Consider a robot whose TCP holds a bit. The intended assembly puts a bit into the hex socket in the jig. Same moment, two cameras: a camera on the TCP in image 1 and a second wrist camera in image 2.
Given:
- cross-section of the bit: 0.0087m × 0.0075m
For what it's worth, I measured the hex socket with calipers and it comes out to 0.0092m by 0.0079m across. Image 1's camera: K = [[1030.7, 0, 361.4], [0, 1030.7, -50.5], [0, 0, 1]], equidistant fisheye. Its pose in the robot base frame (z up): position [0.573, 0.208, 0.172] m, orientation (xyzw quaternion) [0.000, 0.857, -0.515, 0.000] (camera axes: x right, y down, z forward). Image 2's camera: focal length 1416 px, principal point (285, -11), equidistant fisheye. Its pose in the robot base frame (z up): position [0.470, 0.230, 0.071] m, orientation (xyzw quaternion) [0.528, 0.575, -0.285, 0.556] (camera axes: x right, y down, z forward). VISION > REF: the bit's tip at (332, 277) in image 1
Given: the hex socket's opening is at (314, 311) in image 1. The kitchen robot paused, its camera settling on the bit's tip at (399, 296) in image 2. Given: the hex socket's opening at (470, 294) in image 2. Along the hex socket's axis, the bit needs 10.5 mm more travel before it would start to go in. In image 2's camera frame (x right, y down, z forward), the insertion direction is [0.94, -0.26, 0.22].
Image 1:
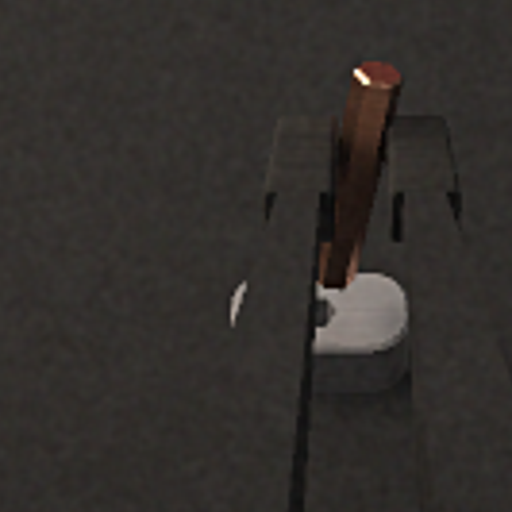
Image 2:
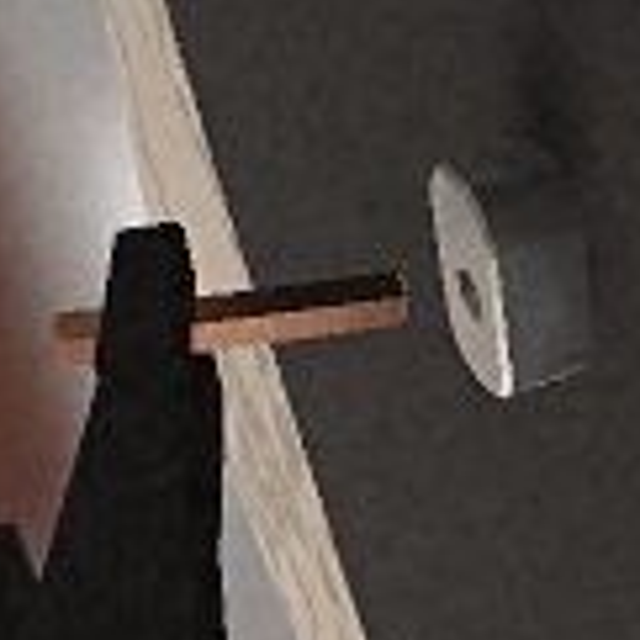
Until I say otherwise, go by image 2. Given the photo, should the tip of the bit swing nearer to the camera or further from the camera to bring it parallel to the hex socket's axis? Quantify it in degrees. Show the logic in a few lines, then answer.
If it were straight, the bit would be seen about 77° from end-on
It's seen about 73° from end-on
Its rear end leans 77 - 73 = 4° nearer to the camera, so its tip points further from the camera
=> 4° nearer

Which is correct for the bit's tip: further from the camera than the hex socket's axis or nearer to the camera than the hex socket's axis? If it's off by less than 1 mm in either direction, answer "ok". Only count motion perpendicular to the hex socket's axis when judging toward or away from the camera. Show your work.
Image 2: tip at (399, 296), hex socket at (470, 294)
Image 1: tip at (332, 277), hex socket at (314, 311)
Let g be the gap along the axis, d the offset away from image 2's camera, and s the offset downward in image 2
s ≈ -3.0 mm
In image 2 it looks 9.4 mm out along the axis: 0.96 g + 0.28 d = 9.4
In image 1 it looks 3.8 mm across the axis (right is positive): -0.51 d - 0.86 s = 3.8
Solving: g = 10.5 mm, d = -2.4 mm
=> Nearer

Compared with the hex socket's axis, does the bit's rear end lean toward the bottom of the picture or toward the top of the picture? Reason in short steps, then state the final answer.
Tip at (399, 296)
30 mm back along its center line: (189, 325)
If it were straight, that would be at (196, 362)
The difference has a component of 37.2 px toward the top of the picture
At about 7.29 px/mm, that's 37.2 / 7.29 = 5.1 mm
Its rear end leans asin(5.1 / 30) = 10° that way, so its tip points toward the bottom of the picture
=> Up
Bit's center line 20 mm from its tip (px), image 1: (350, 200)
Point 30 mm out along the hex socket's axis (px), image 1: (309, 202)
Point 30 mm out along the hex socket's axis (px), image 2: (273, 360)
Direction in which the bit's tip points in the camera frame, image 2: [0.97, -0.08, 0.24]
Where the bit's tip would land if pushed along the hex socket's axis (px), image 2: (467, 273)
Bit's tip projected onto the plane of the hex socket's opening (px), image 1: (333, 312)

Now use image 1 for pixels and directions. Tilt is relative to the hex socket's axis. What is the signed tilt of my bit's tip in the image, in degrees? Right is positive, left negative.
-10°

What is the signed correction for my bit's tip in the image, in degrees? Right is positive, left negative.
10°
